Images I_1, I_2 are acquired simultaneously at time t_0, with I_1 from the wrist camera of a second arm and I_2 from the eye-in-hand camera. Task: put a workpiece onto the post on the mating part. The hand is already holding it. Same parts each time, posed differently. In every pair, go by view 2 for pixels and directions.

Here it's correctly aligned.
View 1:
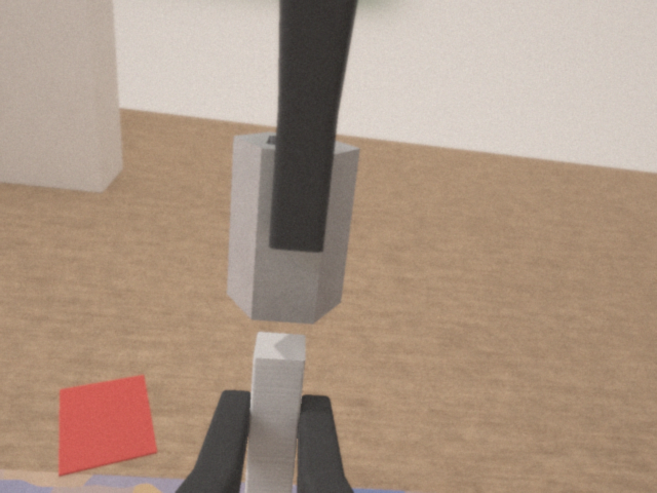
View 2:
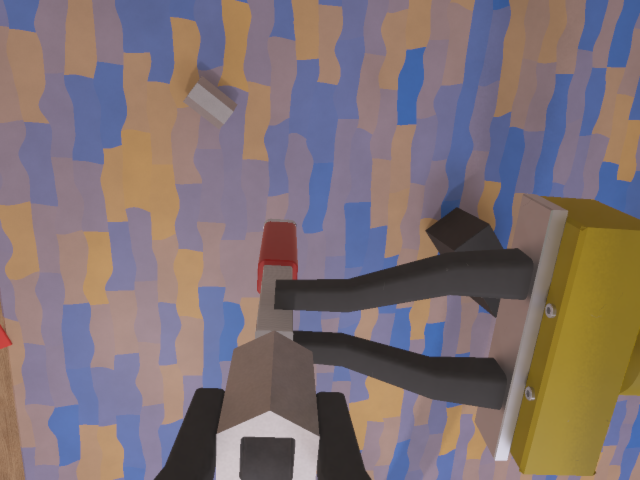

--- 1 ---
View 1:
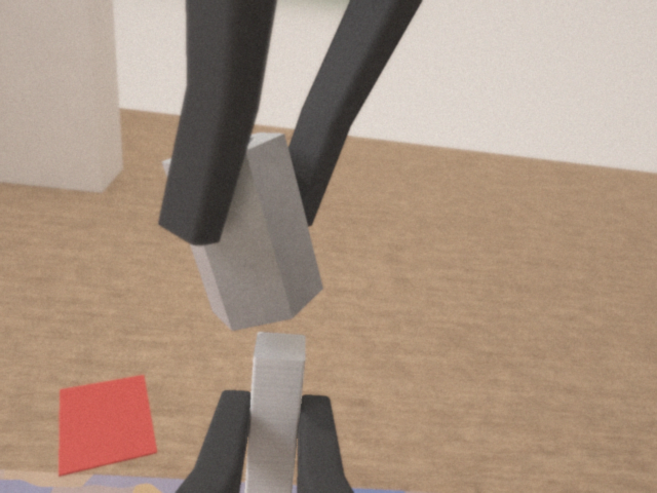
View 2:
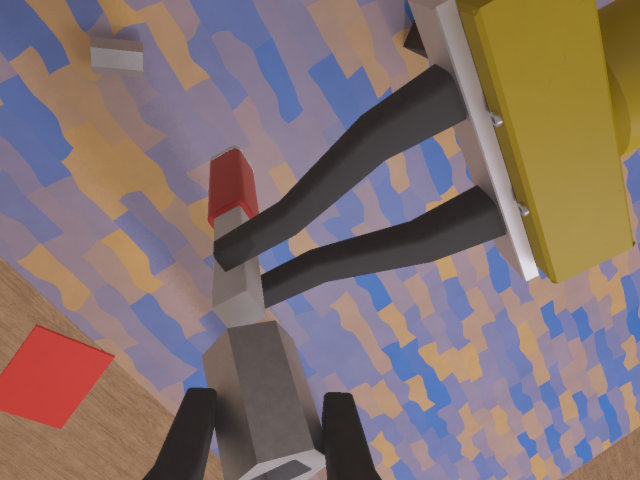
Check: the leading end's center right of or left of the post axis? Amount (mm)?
right, 2.2 mm

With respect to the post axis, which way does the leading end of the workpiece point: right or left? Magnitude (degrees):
left, 9 deg

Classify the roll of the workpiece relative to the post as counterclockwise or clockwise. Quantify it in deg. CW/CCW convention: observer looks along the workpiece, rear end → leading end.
clockwise, 2 deg
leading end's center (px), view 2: [248, 346]
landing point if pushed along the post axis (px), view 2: [246, 320]

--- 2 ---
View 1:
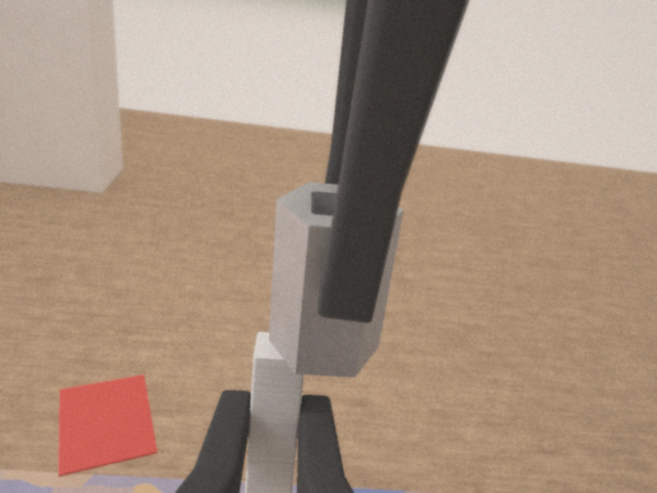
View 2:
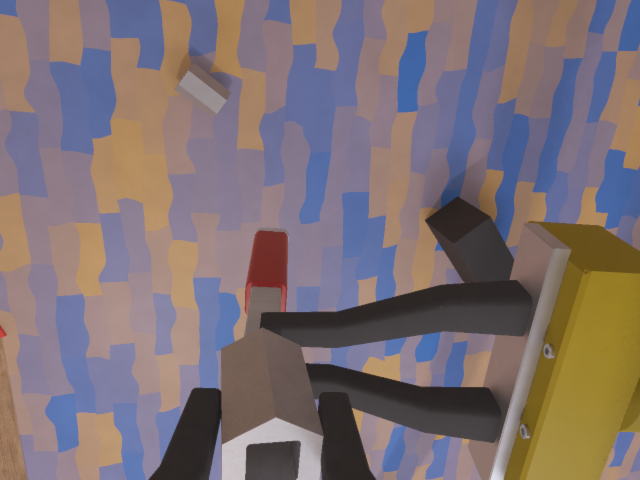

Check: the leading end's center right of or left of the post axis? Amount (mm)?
right, 0.3 mm

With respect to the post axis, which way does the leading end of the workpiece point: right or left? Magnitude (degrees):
left, 8 deg

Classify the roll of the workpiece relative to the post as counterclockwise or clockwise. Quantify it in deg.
0 deg
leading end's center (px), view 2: [260, 365]
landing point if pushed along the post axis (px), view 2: [260, 361]

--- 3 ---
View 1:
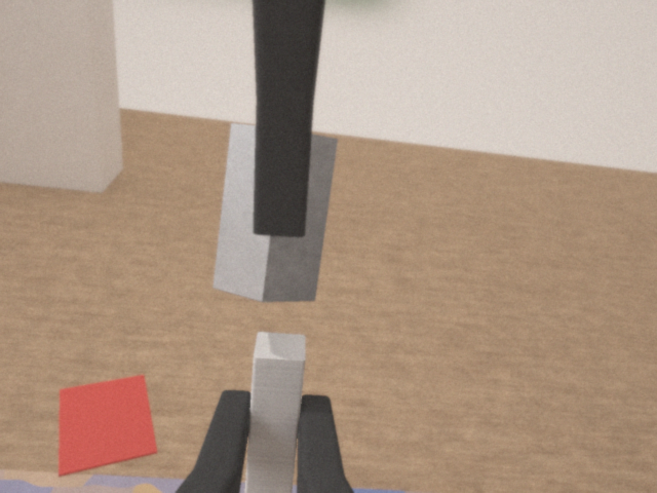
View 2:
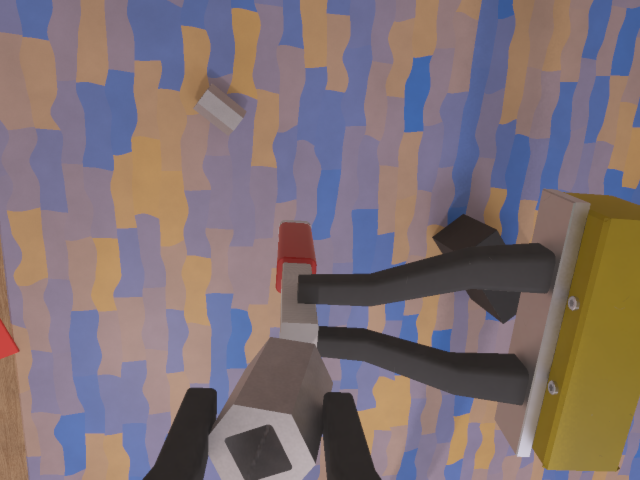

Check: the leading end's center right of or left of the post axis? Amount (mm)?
left, 3.3 mm

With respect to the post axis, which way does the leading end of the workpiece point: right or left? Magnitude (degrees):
right, 11 deg

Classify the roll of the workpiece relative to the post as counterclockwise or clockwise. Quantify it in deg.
counterclockwise, 29 deg
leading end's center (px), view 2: [289, 375]
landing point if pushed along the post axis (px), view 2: [289, 352]
